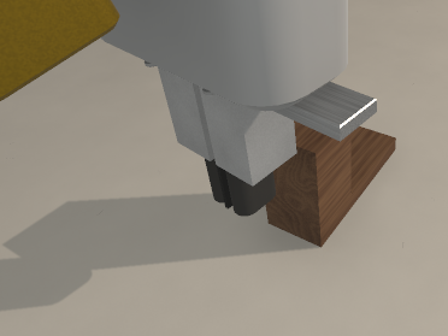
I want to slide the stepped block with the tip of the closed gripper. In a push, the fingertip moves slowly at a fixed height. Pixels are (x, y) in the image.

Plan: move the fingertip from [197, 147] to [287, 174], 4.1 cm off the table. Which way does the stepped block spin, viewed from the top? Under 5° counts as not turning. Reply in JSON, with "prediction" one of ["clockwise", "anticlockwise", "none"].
{"prediction": "anticlockwise"}
